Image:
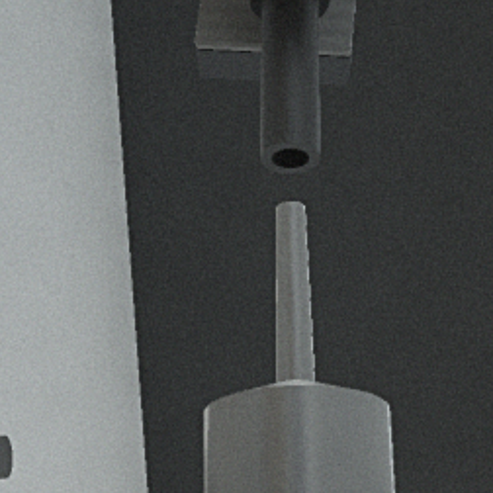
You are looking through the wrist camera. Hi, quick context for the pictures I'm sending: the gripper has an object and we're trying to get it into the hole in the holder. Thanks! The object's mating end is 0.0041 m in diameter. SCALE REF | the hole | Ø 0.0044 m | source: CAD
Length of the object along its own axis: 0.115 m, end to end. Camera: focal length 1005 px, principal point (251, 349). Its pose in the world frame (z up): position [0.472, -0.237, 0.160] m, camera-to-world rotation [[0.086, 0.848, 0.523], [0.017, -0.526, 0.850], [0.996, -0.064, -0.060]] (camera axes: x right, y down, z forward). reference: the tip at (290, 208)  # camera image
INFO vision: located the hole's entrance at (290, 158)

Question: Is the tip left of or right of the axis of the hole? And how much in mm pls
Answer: 0.0 mm
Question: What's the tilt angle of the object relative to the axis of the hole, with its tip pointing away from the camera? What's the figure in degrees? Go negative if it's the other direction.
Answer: 0
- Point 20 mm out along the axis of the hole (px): (290, 319)
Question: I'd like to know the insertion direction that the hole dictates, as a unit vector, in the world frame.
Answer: [-0.62, 0.78, 0.05]
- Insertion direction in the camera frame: [0.01, -0.94, 0.34]
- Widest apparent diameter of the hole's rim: 38 px
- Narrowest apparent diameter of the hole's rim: 20 px
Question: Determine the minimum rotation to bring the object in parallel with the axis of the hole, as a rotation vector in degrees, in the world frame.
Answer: [1, 1, 0]
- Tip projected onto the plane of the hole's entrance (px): (290, 153)
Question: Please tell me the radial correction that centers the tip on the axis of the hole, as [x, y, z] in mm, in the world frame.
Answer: [0.8, 0.6, -0.1]
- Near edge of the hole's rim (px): (290, 148)
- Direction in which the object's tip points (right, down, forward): [-0.01, -0.94, 0.34]
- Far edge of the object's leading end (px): (290, 214)
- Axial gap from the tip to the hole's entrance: 6.9 mm
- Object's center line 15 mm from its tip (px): (294, 333)
